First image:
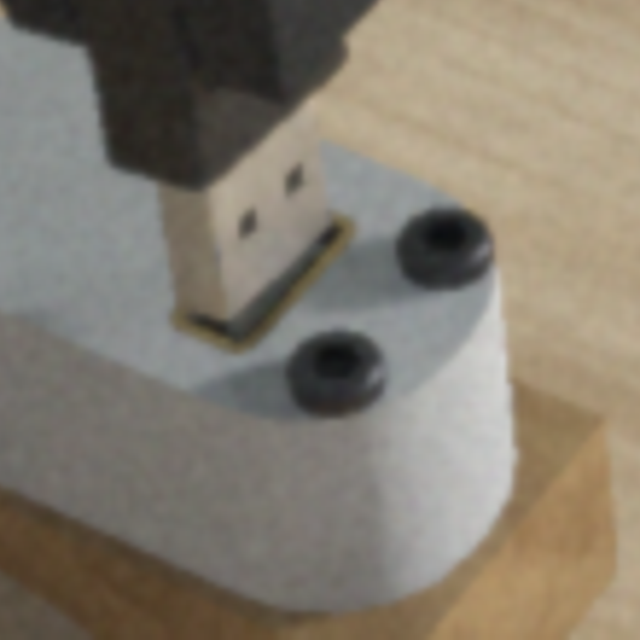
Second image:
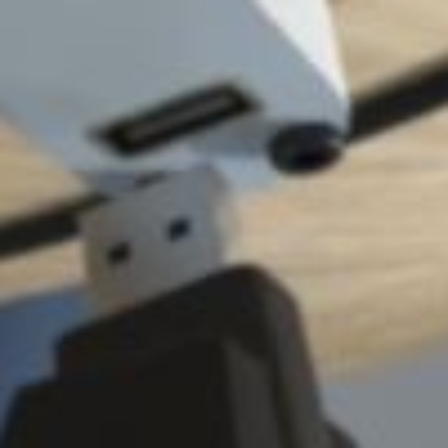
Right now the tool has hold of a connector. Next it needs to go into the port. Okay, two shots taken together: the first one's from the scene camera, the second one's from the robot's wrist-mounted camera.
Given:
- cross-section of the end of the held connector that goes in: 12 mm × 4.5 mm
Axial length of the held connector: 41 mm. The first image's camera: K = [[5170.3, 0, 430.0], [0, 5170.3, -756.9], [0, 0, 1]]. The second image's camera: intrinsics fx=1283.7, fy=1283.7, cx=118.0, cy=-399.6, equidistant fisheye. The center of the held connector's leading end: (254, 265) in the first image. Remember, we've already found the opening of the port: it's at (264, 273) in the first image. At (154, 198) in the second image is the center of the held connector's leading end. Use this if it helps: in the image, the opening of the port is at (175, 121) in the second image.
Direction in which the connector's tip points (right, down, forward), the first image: [0.12, 0.90, 0.41]
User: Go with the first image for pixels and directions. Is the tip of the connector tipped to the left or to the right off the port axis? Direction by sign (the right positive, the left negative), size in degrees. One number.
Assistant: 2
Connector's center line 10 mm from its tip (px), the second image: (170, 298)
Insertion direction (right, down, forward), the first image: [0.07, 0.83, 0.55]
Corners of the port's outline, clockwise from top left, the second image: (92, 133), (230, 82), (258, 109), (124, 157)
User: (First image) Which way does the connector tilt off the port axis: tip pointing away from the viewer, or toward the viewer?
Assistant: Toward
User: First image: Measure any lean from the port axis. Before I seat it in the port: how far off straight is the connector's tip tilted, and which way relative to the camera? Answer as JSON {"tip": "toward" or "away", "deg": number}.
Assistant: {"tip": "toward", "deg": 9}
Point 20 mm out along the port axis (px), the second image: (201, 345)
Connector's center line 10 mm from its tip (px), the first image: (234, 139)
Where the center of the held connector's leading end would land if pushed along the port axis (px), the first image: (261, 320)
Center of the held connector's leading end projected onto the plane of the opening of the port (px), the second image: (149, 147)
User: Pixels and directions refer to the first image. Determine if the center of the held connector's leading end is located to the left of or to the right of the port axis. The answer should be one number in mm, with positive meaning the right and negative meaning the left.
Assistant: -0.6
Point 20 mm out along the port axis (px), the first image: (236, 50)
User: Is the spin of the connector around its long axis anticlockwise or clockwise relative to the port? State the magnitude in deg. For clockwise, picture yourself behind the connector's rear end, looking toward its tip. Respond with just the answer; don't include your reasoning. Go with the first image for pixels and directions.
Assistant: 0°
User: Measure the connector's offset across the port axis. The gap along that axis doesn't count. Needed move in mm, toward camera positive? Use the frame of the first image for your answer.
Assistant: -4.3 mm
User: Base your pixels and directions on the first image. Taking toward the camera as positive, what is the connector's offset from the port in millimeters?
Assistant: 4.3 mm
